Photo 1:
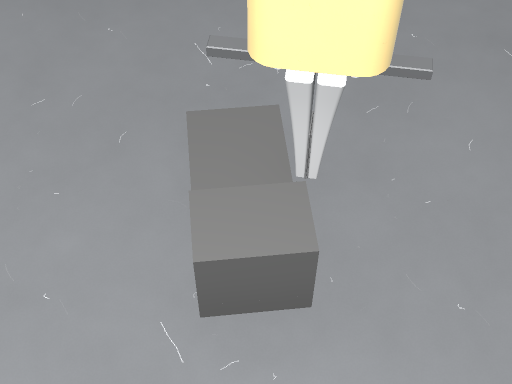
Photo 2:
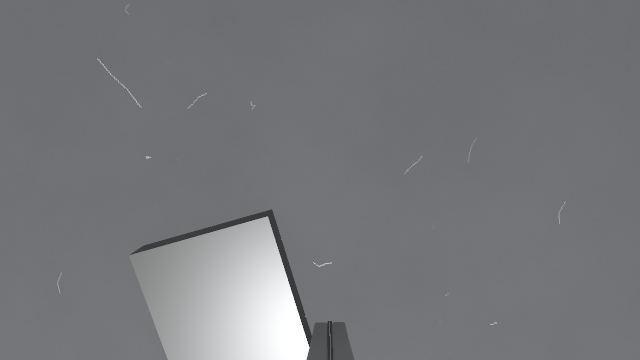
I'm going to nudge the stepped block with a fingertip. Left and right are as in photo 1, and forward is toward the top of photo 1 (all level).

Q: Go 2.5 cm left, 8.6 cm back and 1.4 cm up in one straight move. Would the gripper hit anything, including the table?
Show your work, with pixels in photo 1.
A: Path of the gripper's tip: [307, 167] to [262, 294]
Height above the table: 1.5 cm to 2.9 cm
After 3.0 cm, a finger hits the stepped block at [305, 181].
Answer: Yes.
